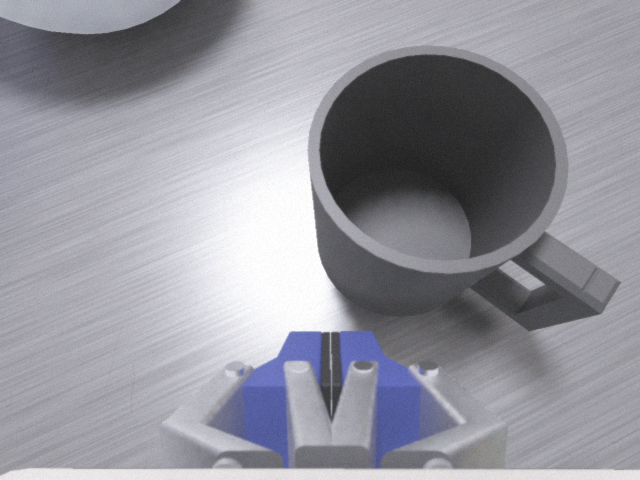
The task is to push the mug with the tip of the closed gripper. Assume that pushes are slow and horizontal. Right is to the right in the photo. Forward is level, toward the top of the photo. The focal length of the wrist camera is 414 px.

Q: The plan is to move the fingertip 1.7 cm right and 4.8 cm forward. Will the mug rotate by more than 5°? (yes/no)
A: yes

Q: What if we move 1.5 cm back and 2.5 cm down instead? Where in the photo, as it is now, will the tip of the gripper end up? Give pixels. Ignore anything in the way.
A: (331, 414)

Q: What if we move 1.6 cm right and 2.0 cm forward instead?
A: (381, 301)

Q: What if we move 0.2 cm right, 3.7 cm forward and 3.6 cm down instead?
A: (335, 276)

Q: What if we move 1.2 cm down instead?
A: (331, 368)
